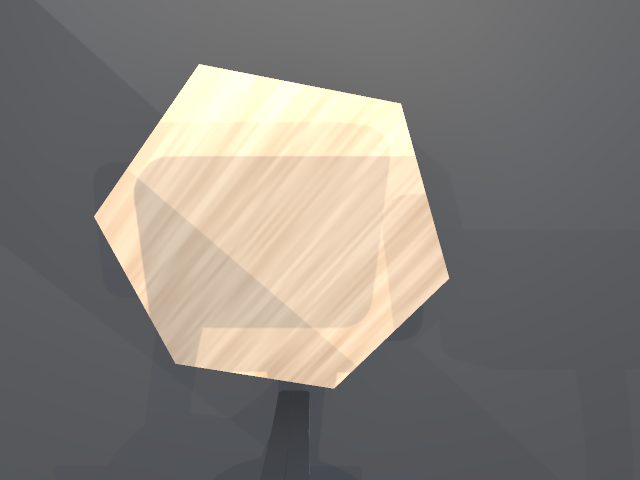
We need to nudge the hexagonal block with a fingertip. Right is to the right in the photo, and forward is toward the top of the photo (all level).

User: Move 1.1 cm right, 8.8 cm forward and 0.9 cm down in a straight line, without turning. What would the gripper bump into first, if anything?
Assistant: The hexagonal block
